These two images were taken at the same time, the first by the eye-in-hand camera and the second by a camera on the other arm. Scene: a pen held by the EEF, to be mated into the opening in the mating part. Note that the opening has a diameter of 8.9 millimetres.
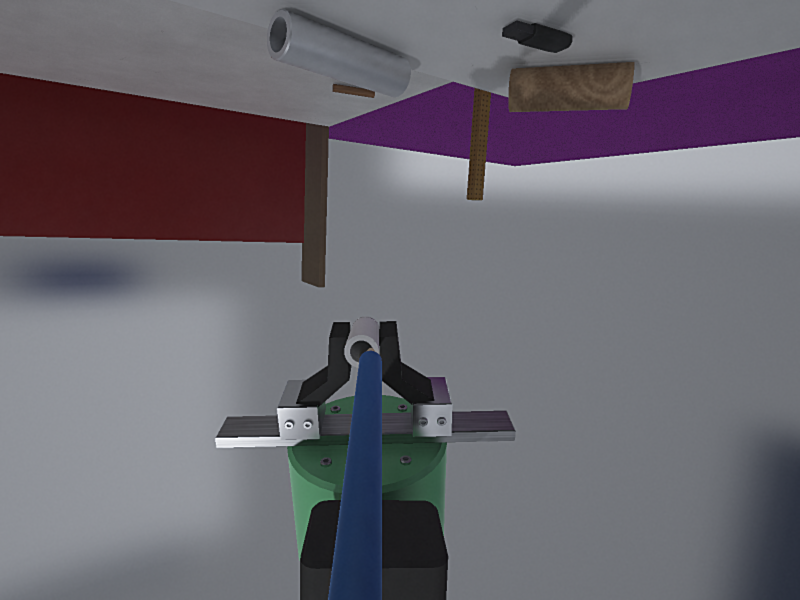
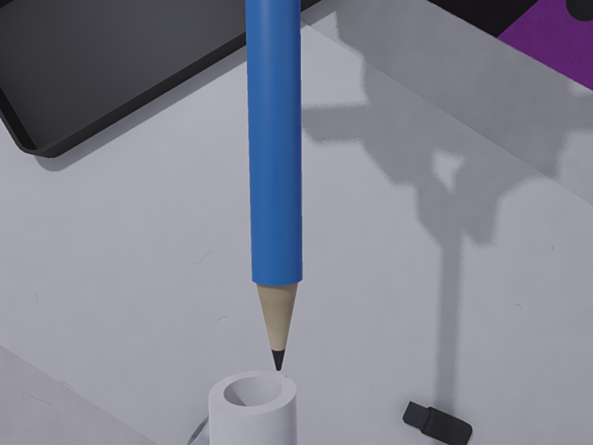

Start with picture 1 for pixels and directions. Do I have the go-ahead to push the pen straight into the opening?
Not yet. Tilt the pen's back end 4° closer to the camera, pivoting on its leading end. Move the pen 3 mm left and 3 mm farther from the camera. Then guide it straight in.
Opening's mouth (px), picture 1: (361, 351)
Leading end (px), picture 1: (371, 347)
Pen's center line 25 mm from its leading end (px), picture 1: (369, 372)
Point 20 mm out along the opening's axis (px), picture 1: (358, 367)
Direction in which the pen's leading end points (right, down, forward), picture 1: [-0.04, -0.23, 0.97]
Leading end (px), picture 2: (278, 369)
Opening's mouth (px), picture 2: (253, 390)
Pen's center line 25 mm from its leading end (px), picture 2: (276, 211)
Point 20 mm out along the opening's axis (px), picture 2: (249, 258)
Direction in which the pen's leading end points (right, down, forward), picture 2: [0.01, 1.00, 0.10]
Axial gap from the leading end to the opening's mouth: 2 mm
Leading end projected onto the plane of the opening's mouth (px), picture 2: (279, 382)
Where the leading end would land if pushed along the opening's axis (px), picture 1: (371, 346)
